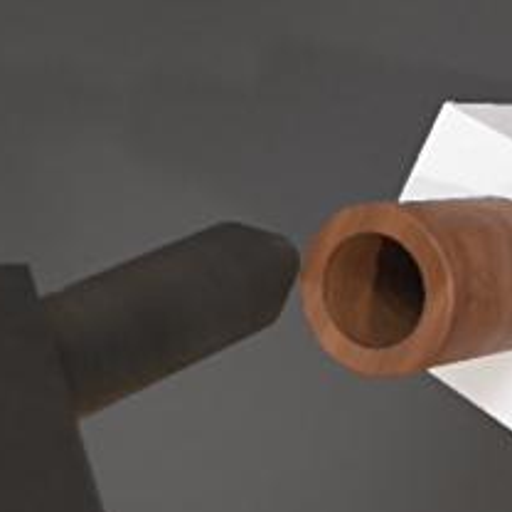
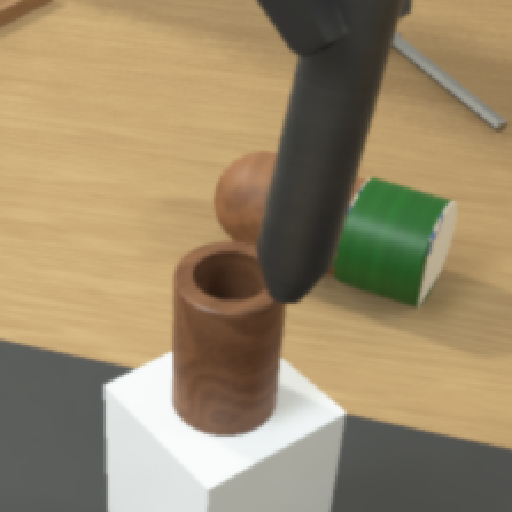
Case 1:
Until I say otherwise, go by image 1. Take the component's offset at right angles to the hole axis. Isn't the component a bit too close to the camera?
No

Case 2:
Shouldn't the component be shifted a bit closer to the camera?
Yes

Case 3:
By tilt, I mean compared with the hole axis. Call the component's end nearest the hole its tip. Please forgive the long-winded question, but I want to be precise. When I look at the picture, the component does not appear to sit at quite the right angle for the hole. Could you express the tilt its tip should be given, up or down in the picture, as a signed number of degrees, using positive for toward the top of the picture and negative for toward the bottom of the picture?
-12°

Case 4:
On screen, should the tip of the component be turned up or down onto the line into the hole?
down

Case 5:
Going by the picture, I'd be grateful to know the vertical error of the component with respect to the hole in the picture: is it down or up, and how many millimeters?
Up, 5.2 mm

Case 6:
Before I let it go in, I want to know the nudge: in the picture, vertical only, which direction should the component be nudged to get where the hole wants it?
Down

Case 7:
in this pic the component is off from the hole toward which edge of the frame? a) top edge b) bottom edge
a

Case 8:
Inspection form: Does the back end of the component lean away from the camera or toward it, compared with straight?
The back end leans 5° away from the camera.
